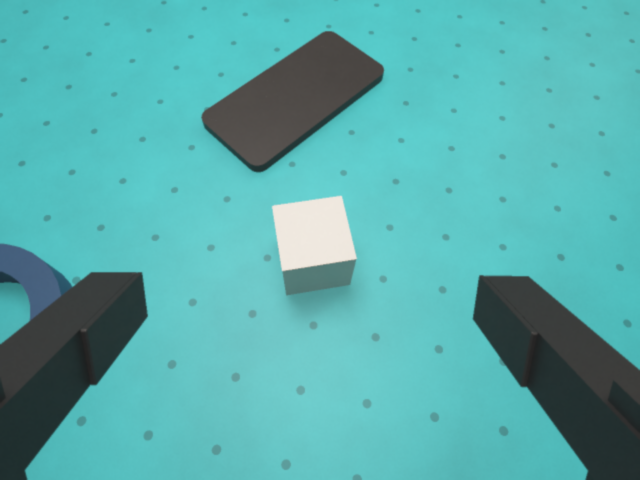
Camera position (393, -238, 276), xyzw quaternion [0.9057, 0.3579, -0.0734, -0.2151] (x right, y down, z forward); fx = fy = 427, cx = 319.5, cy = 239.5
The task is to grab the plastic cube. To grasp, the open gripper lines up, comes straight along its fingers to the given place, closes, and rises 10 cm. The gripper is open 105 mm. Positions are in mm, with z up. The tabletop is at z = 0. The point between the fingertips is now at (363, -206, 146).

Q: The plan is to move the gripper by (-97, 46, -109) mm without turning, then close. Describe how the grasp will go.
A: A finger hits the plastic cube on the way in.

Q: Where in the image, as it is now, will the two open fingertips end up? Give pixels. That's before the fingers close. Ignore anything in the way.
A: (168, 202) and (331, 204)

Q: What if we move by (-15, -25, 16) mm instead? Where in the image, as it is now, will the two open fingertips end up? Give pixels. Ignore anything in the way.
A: (16, 302) and (399, 305)

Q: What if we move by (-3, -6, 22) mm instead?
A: (91, 274) and (480, 278)

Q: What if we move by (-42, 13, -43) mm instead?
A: (145, 245) and (380, 247)
